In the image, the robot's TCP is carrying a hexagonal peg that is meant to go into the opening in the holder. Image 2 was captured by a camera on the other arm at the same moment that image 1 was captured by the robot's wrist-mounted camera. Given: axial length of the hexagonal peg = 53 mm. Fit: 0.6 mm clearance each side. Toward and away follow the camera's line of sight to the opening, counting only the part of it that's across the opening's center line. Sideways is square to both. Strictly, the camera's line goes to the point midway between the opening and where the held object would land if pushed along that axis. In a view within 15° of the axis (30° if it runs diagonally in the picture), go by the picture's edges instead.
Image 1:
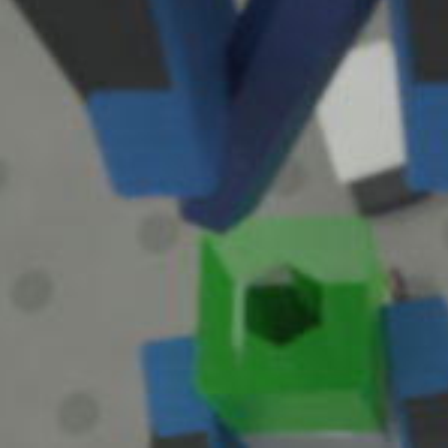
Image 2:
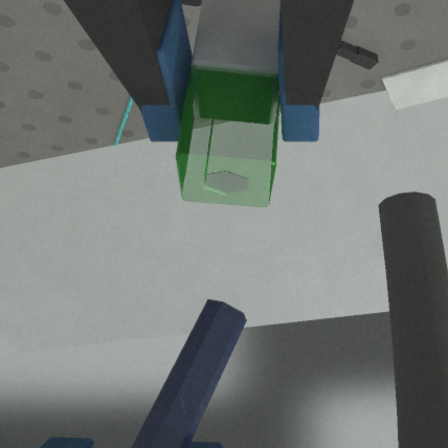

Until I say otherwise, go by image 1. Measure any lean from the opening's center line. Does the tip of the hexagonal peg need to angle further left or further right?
Further right
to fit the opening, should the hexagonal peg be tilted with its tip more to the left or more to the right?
right
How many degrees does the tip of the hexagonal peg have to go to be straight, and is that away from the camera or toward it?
11°, toward the camera
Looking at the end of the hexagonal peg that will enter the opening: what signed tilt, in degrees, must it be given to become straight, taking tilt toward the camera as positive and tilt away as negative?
11°
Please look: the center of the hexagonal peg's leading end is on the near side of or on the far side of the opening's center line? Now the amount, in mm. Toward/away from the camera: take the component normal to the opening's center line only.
Far side, 4.5 mm
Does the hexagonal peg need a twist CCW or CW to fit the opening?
It needs a 12° twist CW.
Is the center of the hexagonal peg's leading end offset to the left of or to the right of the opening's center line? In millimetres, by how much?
Left, 0.8 mm
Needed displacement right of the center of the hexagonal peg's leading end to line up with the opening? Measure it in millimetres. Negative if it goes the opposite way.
+0.8
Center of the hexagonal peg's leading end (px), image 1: [214, 194]
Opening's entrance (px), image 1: [282, 302]
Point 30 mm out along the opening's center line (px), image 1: [232, 210]
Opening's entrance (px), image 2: [225, 184]
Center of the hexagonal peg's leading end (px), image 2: [227, 309]
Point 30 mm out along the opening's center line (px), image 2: [209, 331]
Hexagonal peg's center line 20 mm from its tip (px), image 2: [175, 416]
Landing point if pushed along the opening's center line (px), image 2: [238, 192]
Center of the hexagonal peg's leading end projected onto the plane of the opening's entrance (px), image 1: [258, 272]
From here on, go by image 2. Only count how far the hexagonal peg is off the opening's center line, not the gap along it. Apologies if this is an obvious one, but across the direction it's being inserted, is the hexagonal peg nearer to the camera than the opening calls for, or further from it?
further
